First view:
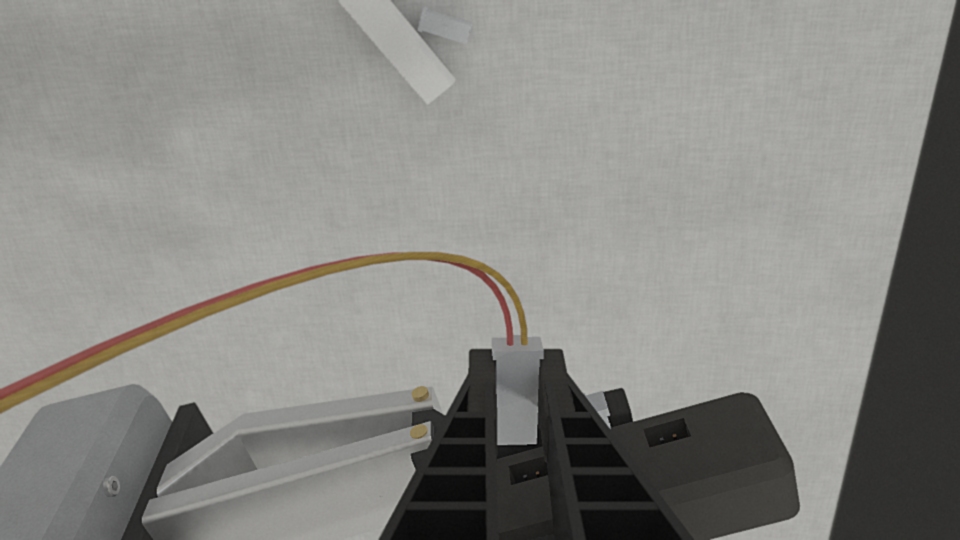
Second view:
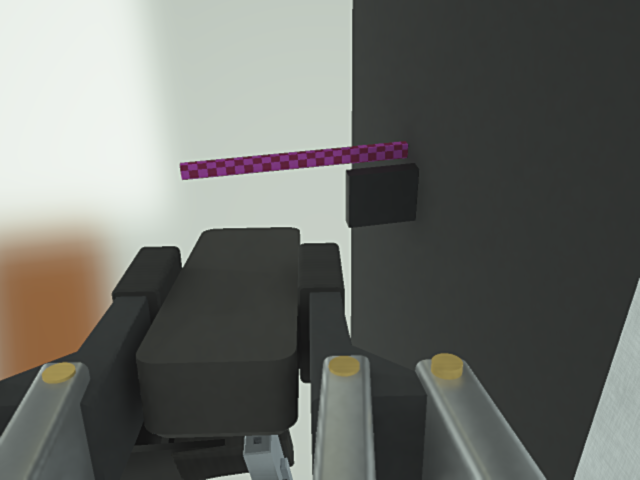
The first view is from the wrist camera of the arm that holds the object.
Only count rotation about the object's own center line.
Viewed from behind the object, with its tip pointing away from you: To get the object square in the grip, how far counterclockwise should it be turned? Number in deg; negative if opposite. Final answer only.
-2.4
